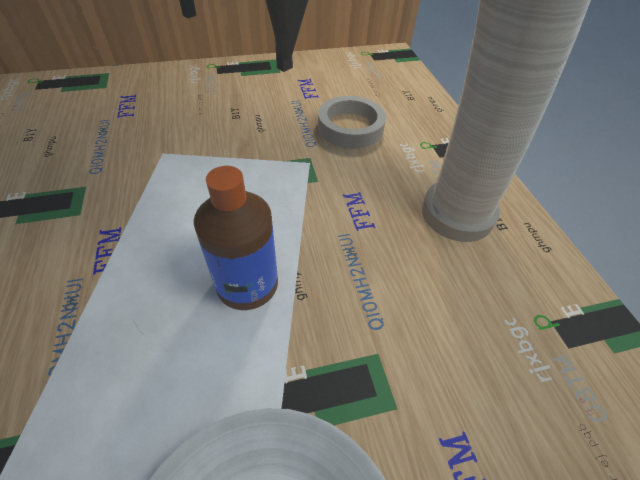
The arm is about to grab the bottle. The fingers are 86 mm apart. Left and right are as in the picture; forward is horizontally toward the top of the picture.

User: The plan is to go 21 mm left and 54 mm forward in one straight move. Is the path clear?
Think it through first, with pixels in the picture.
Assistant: Path of the gripper's tip: (233, 40) to (214, 4)
Height above the table: 243 mm to 243 mm
Nothing is in the way.
Answer: Yes.
